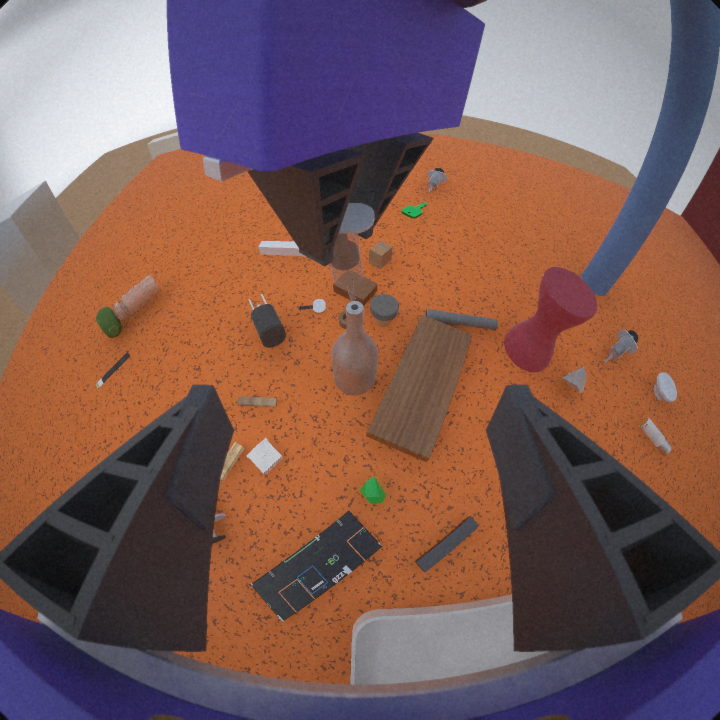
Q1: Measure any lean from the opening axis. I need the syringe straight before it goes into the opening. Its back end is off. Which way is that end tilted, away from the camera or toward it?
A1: Toward the camera.

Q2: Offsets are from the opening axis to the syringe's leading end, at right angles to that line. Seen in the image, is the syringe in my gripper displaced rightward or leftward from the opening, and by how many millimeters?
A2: Leftward, 1 mm

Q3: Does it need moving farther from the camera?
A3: No.

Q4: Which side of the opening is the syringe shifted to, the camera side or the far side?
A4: The far side, 3 mm.

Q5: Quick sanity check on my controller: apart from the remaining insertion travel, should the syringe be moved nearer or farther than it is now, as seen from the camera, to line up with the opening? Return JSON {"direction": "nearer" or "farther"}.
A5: {"direction": "nearer"}

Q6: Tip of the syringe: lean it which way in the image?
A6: Left
